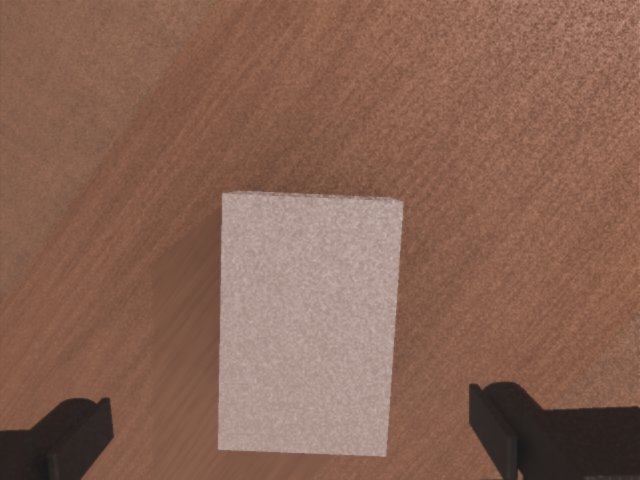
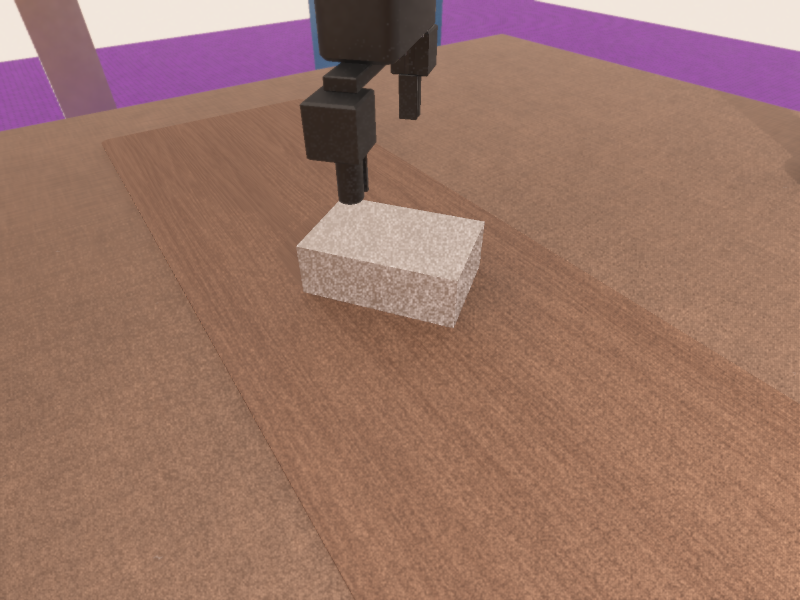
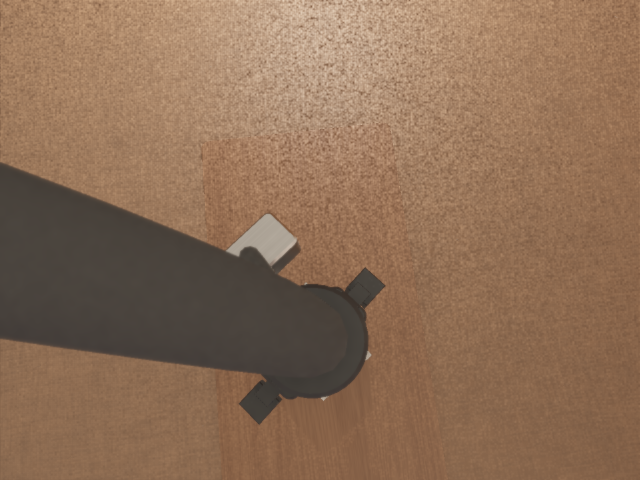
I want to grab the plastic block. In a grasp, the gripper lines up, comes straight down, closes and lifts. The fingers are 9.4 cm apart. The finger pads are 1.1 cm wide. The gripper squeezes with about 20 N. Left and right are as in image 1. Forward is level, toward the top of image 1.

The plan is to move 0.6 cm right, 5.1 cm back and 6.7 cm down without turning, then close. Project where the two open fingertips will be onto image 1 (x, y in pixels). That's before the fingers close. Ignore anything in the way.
(202, 451) and (426, 443)

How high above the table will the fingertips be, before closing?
1.9 cm

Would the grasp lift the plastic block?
No

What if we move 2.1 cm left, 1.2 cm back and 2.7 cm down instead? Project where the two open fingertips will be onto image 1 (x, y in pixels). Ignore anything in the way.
(86, 409) and (376, 398)

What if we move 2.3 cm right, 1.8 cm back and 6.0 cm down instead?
(238, 383) and (476, 374)

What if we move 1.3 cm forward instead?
(109, 368) and (470, 354)

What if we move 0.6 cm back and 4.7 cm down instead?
(169, 367) and (427, 357)
